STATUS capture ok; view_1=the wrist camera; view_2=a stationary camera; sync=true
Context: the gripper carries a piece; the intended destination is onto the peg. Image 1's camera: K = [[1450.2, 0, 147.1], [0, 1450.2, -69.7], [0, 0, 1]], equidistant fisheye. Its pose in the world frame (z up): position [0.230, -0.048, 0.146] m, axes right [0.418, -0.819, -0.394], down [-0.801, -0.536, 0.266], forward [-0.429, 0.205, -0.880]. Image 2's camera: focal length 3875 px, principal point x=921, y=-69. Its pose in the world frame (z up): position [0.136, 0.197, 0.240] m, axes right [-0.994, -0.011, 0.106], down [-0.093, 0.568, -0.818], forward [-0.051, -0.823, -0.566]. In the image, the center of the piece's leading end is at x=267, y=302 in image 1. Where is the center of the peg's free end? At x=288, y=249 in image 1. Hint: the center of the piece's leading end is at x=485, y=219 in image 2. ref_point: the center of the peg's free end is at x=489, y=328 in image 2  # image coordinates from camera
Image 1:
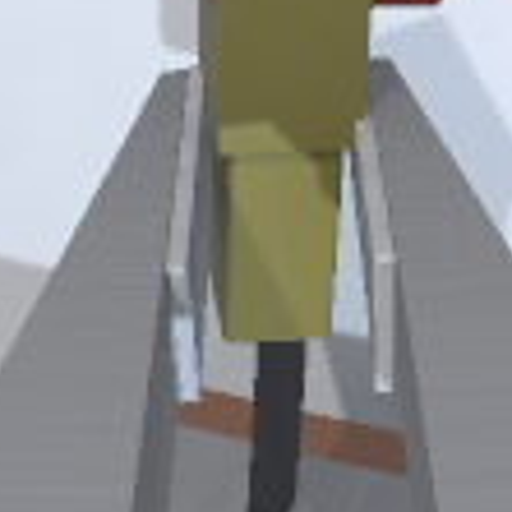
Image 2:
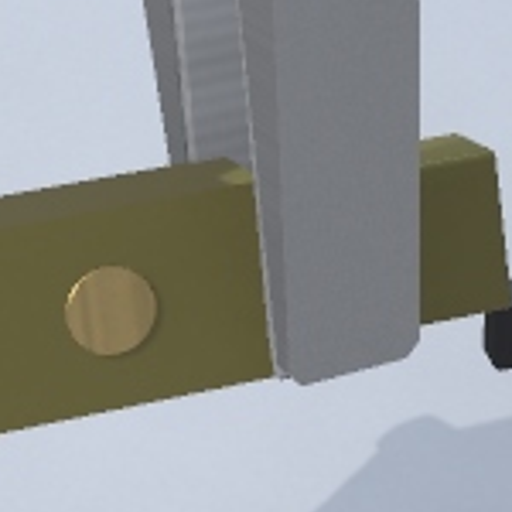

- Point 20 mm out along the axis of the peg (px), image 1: x=298, y=58
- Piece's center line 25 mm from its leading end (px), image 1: x=278, y=48
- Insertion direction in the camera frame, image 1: [-0.01, 0.96, 0.29]
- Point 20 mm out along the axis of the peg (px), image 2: x=256, y=381
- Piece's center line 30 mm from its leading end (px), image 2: x=124, y=289
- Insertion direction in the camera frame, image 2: [0.89, -0.17, 0.41]
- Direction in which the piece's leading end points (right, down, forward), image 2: [0.89, -0.15, 0.42]
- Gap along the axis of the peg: 0.3 mm
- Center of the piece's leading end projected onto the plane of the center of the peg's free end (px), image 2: x=488, y=218
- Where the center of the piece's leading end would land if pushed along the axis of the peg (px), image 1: x=266, y=305
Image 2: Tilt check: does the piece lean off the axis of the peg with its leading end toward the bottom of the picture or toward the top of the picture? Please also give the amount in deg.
Down, 1 degree
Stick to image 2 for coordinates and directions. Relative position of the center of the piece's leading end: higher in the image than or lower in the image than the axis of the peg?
Higher
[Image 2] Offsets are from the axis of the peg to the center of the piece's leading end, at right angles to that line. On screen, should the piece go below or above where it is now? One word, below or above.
below
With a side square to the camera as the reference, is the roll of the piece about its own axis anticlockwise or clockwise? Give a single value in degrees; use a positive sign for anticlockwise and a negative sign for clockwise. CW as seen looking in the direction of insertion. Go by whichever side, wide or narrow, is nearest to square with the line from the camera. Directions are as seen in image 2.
-14
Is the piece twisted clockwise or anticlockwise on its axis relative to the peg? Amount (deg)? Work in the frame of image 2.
Anticlockwise, 28 degrees
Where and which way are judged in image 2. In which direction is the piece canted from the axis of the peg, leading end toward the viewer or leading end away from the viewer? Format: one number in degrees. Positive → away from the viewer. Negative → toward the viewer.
1
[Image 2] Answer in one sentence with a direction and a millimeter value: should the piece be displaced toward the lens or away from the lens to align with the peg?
It should be displaced 6.1 mm away from the lens.
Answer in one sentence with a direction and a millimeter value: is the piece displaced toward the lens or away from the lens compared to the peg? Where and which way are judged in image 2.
It is displaced 6.1 mm toward the lens.
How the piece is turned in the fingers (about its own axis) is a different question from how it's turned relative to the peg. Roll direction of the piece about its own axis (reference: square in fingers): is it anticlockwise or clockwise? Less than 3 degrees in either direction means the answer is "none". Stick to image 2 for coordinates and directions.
Anticlockwise
